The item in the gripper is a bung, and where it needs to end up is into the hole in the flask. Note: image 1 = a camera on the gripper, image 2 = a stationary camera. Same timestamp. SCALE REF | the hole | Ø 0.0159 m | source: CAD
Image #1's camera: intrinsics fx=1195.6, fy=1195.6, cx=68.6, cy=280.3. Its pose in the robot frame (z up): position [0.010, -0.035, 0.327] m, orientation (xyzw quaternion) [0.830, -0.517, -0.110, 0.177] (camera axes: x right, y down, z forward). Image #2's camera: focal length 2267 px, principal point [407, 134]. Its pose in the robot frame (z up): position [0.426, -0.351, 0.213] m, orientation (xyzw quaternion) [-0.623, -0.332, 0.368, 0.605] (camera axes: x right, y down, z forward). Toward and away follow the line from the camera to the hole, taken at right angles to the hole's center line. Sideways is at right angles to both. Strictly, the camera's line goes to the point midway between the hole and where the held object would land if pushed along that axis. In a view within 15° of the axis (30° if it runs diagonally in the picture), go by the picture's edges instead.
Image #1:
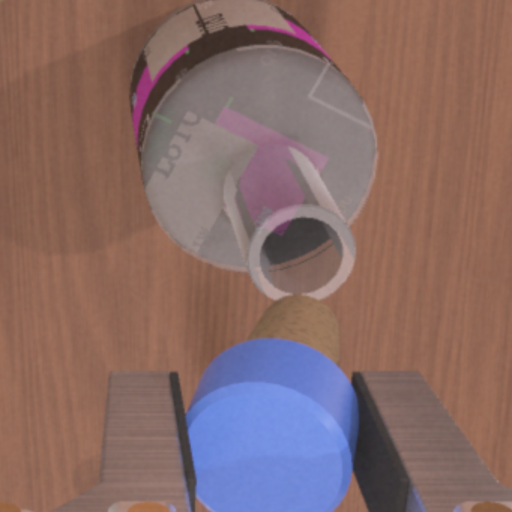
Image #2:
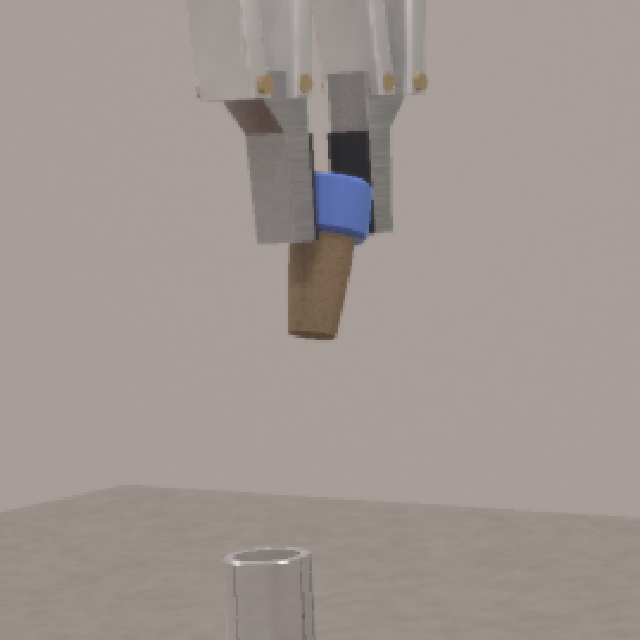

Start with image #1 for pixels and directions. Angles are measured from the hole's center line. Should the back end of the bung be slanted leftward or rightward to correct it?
It should be slanted rightward.

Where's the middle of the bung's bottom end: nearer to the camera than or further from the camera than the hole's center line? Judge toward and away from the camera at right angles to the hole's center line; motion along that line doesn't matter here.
Nearer

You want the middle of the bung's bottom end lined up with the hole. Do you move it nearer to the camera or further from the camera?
Further
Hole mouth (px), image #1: [301, 256]
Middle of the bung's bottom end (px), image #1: [299, 329]
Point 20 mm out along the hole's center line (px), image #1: [321, 300]
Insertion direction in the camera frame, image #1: [0.00, -0.41, 0.91]
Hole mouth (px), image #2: [266, 555]
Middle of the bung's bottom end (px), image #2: [312, 335]
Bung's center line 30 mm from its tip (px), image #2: [325, 211]
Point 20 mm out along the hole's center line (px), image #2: [261, 469]
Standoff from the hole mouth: 50 mm
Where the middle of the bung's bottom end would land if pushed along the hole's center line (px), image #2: [324, 549]
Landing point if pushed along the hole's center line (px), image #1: [251, 209]
